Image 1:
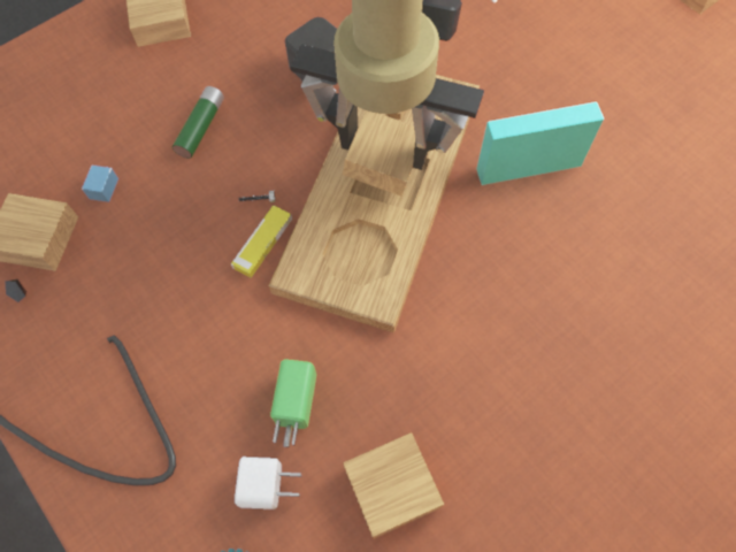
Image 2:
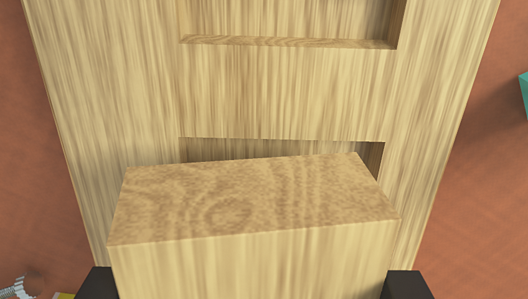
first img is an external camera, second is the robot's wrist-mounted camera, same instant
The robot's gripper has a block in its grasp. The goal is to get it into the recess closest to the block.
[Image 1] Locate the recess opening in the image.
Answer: (390, 175)

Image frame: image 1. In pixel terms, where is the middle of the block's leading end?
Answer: (382, 160)

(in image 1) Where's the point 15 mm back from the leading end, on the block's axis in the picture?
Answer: (384, 150)

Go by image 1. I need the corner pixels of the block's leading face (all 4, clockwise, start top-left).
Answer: (363, 125), (420, 146), (401, 196), (342, 174)

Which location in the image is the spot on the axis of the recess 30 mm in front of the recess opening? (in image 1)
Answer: (390, 153)

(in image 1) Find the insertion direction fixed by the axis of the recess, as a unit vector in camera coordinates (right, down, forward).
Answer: [0.02, 0.42, 0.91]

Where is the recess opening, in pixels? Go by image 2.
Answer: (277, 218)

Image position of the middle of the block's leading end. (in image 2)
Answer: (246, 241)

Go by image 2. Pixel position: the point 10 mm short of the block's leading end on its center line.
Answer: (251, 273)

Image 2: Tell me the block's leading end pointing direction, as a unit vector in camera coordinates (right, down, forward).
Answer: [-0.15, -0.52, 0.84]

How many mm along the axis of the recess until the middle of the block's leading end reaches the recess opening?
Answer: 12.7 mm

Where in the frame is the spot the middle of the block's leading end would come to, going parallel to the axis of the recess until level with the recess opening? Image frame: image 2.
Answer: (248, 208)

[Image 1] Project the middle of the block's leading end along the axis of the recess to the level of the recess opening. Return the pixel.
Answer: (382, 169)

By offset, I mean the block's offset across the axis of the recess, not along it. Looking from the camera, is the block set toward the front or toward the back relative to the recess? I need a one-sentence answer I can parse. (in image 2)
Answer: It is set toward the front.

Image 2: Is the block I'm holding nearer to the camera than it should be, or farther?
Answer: It's nearer than it should be.

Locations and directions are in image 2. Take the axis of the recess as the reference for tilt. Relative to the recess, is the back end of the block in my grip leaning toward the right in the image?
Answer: Yes

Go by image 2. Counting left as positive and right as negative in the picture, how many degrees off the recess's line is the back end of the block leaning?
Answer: -8.7°

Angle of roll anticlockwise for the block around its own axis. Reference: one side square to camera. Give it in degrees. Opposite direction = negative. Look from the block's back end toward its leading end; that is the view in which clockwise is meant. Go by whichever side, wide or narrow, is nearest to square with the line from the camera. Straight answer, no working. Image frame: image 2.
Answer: -6.4

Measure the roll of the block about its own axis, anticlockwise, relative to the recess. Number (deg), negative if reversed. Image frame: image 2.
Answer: 0.5
